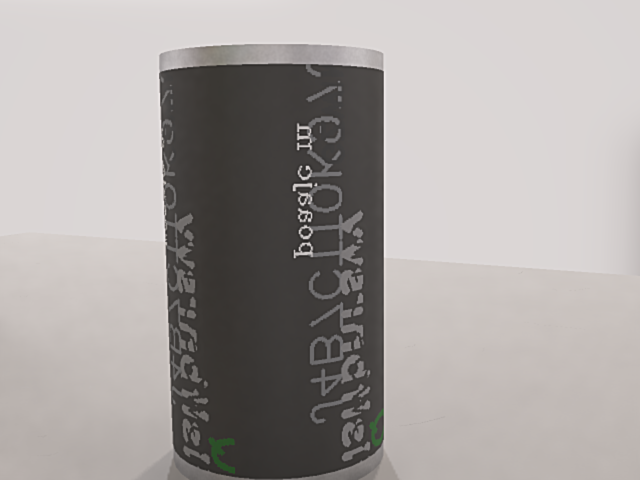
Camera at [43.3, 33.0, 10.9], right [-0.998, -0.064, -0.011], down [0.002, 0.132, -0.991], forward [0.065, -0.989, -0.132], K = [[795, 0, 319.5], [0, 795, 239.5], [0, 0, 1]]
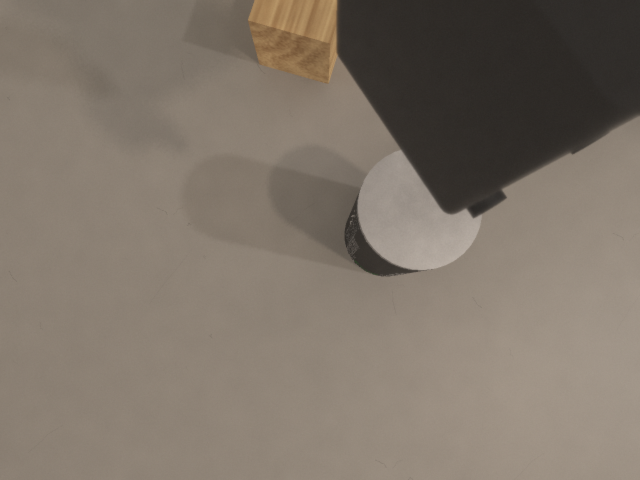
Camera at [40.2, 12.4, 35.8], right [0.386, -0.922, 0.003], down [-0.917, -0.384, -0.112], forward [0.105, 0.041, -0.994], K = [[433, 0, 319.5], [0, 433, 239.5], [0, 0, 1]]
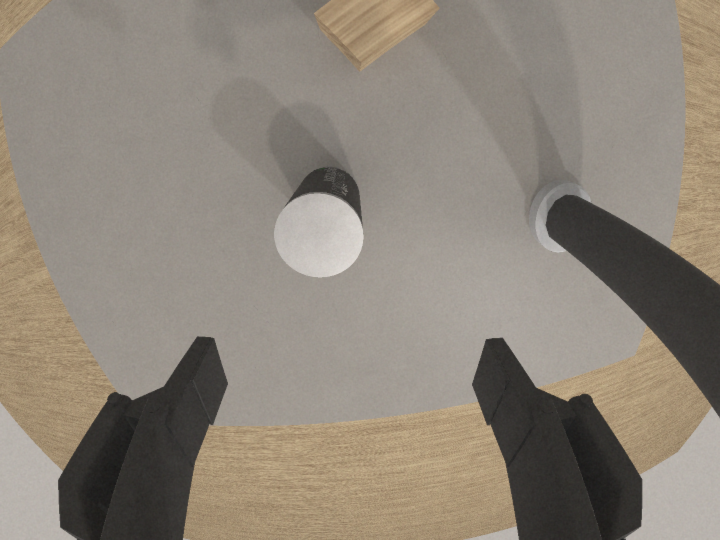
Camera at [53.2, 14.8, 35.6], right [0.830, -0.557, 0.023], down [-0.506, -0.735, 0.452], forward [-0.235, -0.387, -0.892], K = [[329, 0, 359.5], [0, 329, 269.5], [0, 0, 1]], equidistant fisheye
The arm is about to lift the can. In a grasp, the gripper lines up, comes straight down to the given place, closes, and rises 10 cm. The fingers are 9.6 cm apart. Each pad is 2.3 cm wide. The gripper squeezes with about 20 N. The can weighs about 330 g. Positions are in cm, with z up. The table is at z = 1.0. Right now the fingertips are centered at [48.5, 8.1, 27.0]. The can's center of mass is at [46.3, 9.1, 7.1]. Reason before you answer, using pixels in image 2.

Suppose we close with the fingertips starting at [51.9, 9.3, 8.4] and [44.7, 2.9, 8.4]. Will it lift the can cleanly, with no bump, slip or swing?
Open fingertips: [431, 141] and [483, 281]
Their height above the table: 7.4 cm
Way in: clear.
The fingers overlap it by 4.8 cm from their tips.
They meet a corner or a slope.
That's too steep for friction to hold.
Answer: No.
